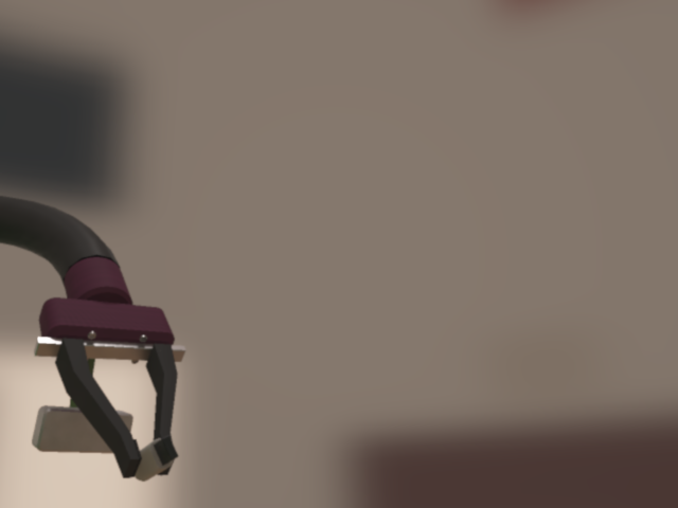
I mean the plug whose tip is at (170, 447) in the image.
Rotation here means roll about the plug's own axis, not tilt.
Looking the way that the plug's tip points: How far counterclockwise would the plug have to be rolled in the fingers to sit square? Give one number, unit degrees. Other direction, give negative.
22.5

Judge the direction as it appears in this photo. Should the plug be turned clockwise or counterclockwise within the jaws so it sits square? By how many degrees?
clockwise, 22.5°

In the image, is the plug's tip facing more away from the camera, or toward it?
toward
